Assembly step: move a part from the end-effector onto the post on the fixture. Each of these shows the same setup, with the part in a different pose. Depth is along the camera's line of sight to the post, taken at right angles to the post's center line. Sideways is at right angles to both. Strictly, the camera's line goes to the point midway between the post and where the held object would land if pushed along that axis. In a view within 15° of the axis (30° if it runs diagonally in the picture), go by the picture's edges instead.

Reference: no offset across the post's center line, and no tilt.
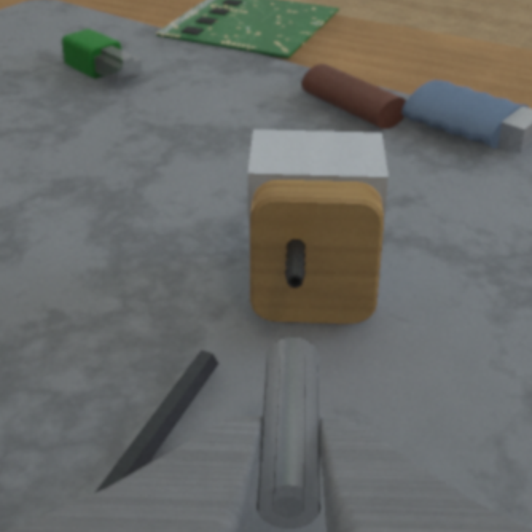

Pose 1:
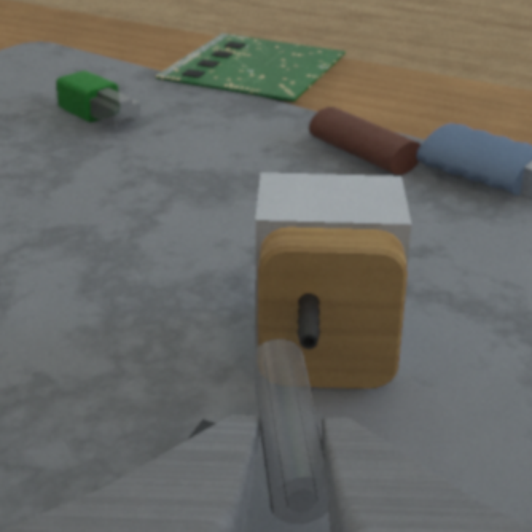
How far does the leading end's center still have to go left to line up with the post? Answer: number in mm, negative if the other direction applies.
-6
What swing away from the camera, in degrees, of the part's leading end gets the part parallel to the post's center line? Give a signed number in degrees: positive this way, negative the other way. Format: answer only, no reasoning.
0
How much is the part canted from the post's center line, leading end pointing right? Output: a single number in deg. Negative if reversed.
-8
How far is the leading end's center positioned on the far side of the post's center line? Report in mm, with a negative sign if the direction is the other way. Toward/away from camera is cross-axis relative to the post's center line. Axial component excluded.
4
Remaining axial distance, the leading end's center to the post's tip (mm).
1 mm

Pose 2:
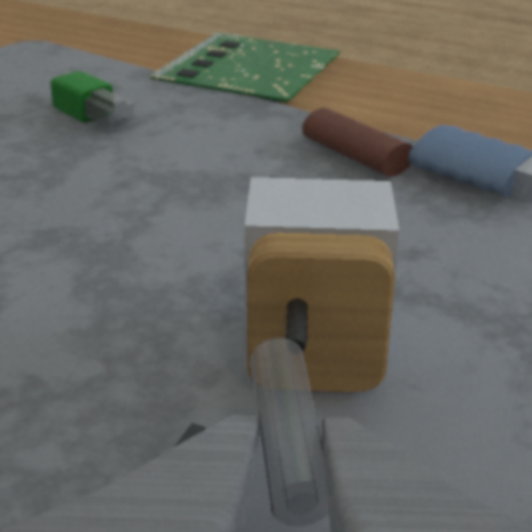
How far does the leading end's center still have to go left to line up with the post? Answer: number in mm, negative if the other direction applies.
-4
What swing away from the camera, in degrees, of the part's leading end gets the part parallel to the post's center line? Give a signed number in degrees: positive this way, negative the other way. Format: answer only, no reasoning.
1
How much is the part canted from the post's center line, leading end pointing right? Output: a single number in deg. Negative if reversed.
-9
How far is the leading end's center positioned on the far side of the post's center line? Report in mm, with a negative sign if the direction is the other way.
1
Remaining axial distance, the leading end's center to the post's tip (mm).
2 mm

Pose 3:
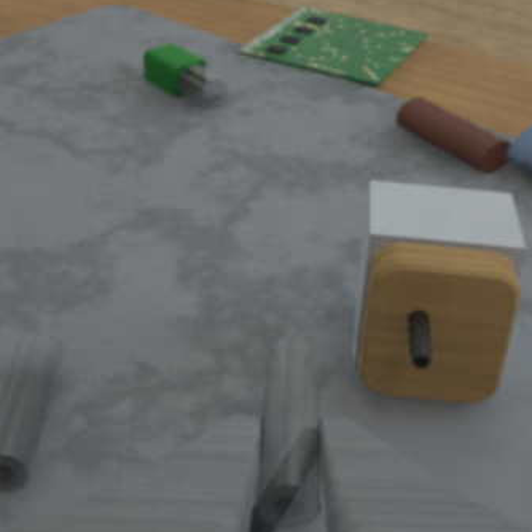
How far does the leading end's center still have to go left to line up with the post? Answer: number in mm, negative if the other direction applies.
-25
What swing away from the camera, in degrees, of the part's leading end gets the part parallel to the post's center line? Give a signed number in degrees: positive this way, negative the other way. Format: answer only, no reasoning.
0
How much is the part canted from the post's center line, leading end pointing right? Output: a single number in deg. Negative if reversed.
-4
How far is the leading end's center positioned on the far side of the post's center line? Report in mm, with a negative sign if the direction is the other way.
-3
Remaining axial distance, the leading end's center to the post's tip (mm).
3 mm

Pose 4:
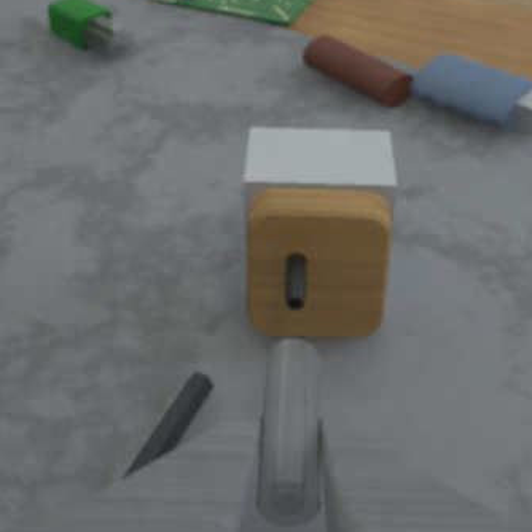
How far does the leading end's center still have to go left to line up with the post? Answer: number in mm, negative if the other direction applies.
0
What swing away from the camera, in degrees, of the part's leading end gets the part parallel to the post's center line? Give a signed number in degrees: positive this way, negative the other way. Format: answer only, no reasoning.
-6
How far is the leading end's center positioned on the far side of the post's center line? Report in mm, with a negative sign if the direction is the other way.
5
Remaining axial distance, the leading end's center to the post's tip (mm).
11 mm

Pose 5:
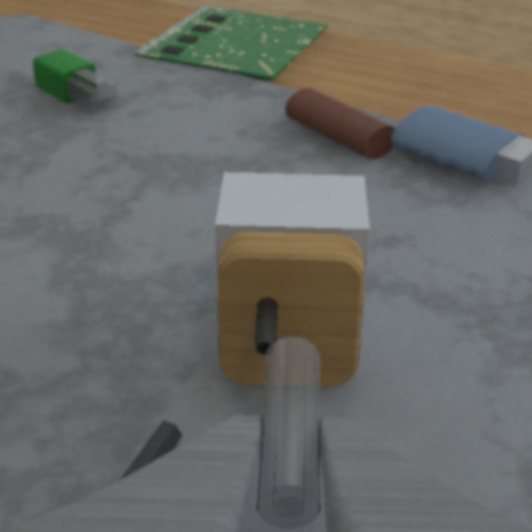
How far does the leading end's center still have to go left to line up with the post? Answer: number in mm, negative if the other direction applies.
6
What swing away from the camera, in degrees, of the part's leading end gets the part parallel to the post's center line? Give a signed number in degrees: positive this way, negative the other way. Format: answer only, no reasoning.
0
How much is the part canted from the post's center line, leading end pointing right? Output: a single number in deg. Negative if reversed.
0
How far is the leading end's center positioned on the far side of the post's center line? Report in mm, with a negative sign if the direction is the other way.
-1
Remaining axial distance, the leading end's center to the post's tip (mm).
3 mm

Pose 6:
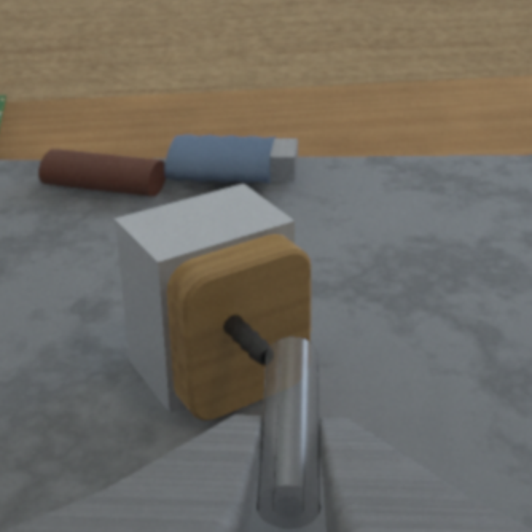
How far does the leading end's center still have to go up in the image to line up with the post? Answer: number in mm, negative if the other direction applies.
-4
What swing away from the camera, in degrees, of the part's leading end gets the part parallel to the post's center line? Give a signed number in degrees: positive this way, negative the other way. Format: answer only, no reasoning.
-17
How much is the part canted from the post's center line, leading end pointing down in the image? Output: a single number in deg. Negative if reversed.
-30
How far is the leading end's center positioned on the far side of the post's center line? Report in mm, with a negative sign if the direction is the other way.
2
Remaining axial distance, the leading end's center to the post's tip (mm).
3 mm

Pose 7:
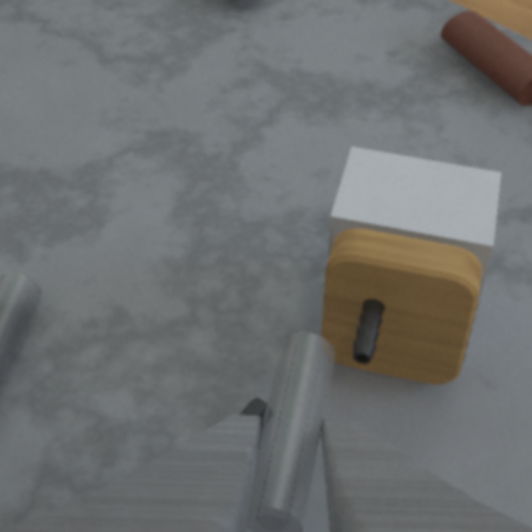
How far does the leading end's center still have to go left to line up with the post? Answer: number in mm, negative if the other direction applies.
-10
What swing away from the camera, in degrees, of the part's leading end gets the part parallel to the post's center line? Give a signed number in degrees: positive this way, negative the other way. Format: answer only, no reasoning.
-1
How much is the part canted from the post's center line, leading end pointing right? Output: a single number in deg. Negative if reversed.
-3
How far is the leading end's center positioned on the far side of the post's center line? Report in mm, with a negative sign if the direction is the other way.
-1
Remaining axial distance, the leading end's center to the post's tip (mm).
2 mm
